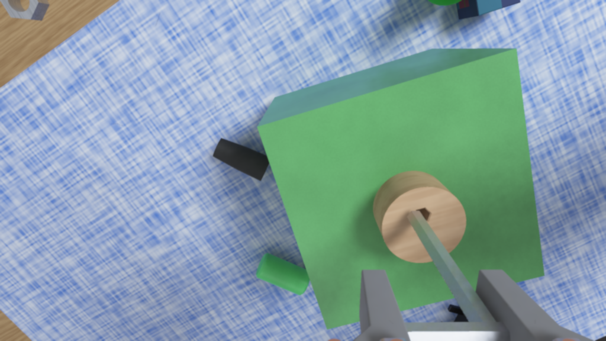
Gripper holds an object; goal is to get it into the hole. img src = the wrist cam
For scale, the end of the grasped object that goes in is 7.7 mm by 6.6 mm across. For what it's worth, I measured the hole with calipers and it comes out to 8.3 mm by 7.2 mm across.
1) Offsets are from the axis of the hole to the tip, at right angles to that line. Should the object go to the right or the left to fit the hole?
It should go to the right.
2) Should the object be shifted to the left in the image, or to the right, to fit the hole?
It should be shifted to the right.
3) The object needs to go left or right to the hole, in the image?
Right
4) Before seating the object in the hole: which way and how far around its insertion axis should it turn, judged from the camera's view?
counterclockwise 17°
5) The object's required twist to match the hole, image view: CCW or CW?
CCW
